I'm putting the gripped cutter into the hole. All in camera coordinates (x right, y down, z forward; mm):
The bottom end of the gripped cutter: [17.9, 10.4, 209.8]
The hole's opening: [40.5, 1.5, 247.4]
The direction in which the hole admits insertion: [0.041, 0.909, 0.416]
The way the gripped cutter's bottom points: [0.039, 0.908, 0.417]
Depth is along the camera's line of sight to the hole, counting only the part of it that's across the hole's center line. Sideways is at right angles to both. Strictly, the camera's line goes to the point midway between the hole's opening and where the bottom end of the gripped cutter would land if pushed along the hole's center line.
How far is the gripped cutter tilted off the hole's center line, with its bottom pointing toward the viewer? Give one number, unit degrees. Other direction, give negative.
0

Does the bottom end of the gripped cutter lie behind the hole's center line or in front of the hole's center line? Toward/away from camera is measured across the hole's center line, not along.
in front

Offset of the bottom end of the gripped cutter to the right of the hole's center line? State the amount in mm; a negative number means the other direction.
-17
